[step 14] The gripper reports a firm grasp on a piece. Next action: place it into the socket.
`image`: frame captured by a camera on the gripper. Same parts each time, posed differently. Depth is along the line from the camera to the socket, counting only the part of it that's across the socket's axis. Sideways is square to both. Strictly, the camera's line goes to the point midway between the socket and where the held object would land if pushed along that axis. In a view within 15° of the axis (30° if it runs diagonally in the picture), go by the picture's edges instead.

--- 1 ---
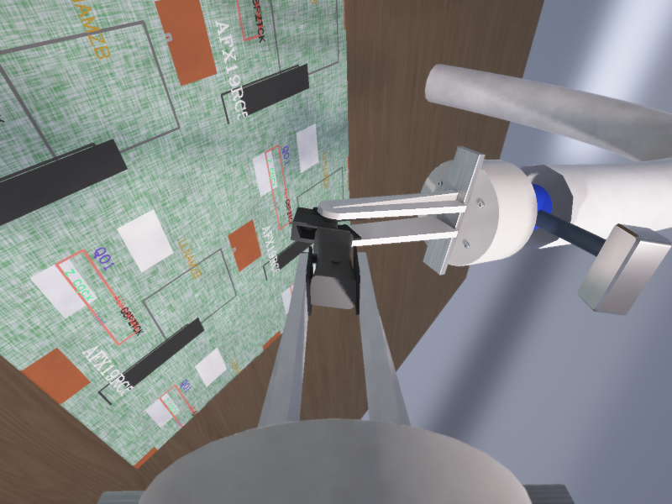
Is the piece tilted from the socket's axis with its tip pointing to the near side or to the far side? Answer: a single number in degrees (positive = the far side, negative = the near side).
0

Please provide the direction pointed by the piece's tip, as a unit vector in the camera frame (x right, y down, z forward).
[-0.01, -0.48, 0.88]

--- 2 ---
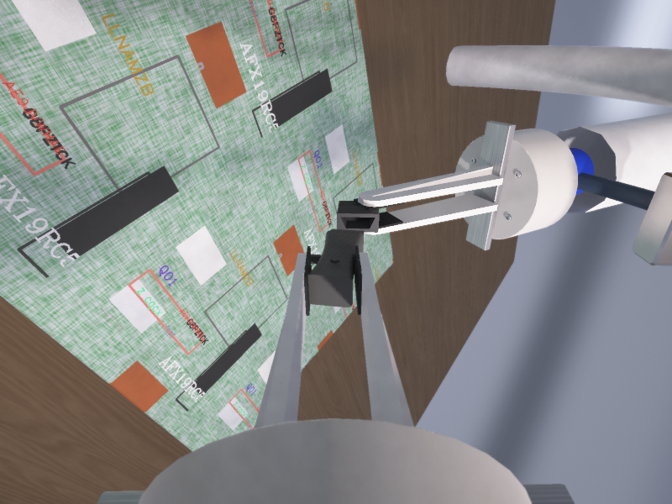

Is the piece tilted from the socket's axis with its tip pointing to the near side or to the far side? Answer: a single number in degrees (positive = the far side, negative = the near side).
0

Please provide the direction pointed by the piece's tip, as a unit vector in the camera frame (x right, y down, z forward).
[0.16, -0.46, 0.87]

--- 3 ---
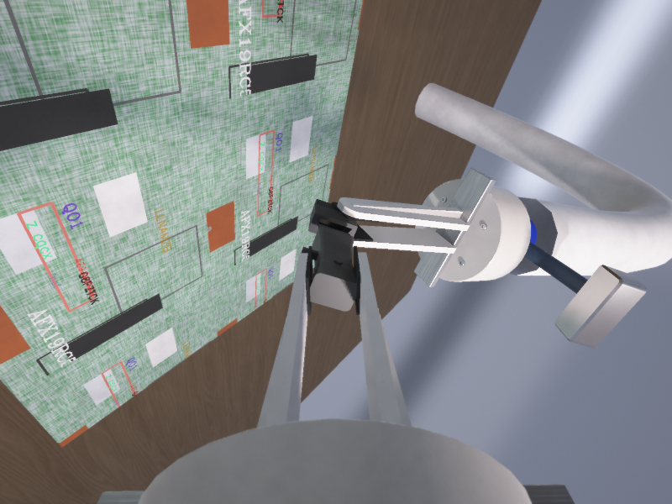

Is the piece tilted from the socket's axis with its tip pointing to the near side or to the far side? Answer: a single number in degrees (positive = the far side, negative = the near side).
-1

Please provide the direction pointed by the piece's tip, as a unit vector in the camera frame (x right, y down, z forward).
[-0.01, -0.48, 0.88]

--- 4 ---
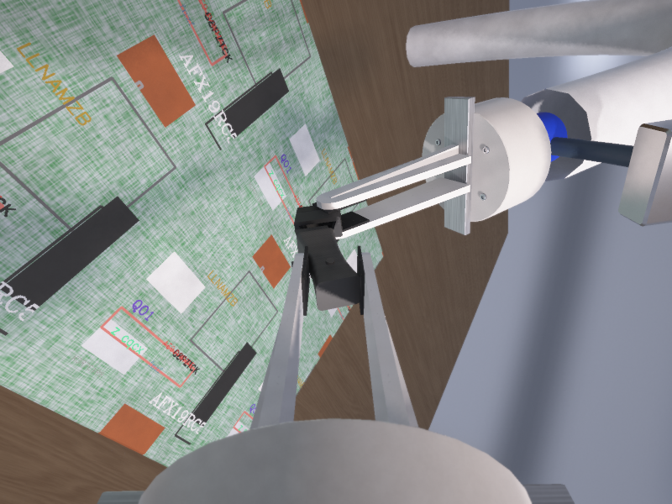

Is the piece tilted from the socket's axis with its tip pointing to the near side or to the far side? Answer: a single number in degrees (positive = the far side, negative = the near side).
-1

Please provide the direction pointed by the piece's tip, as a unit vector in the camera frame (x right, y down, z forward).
[-0.27, -0.50, 0.83]

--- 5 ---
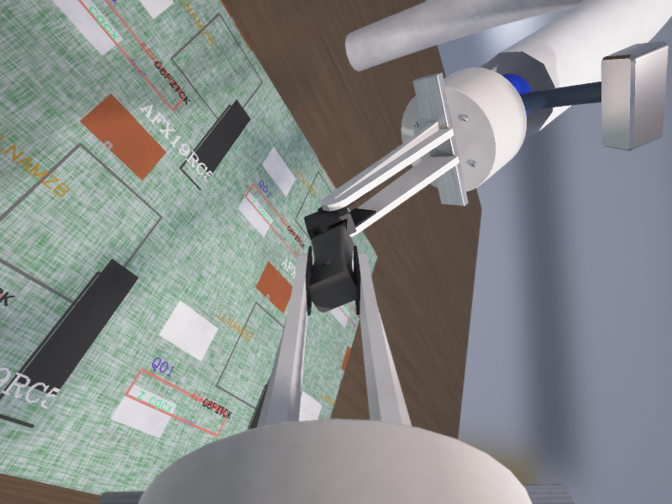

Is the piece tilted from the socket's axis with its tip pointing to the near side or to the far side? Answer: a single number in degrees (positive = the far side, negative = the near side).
0

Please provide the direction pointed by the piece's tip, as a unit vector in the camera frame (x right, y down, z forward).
[-0.01, -0.48, 0.88]

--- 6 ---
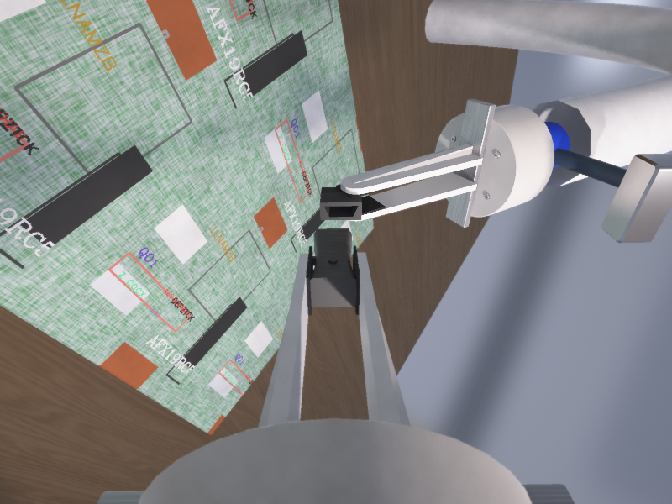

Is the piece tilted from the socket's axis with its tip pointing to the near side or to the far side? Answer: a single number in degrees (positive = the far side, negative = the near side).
+6

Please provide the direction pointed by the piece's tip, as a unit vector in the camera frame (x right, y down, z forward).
[-0.01, -0.48, 0.88]

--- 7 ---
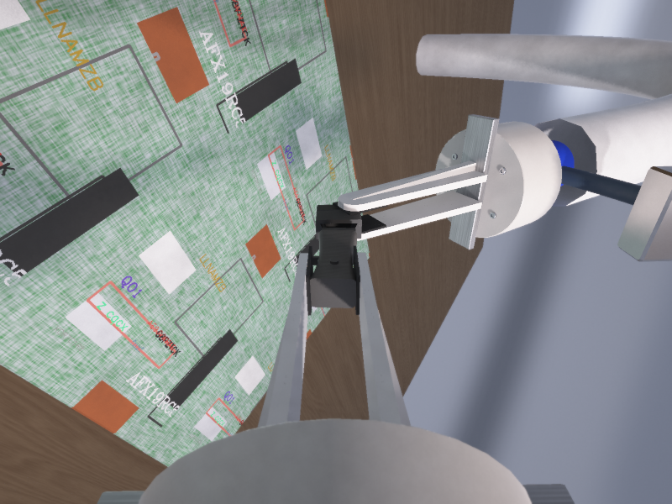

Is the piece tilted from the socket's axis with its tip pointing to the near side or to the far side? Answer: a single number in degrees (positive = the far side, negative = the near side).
0

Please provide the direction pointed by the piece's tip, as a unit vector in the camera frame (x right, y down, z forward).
[0.05, -0.50, 0.87]

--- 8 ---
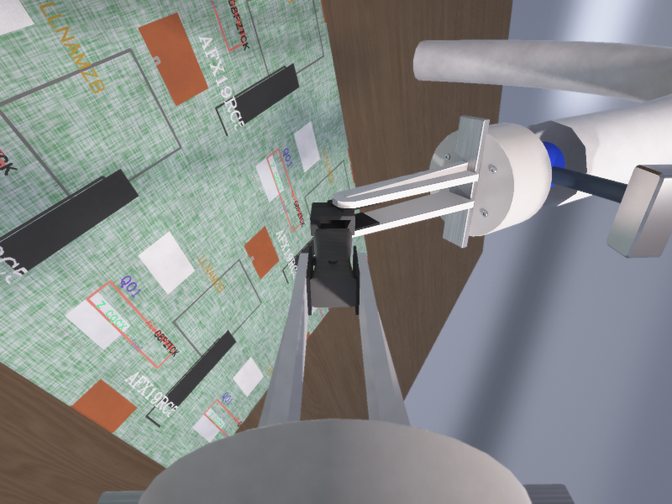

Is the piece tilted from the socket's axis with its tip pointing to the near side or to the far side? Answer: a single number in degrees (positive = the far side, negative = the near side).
0

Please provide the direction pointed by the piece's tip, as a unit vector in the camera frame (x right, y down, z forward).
[-0.01, -0.48, 0.88]
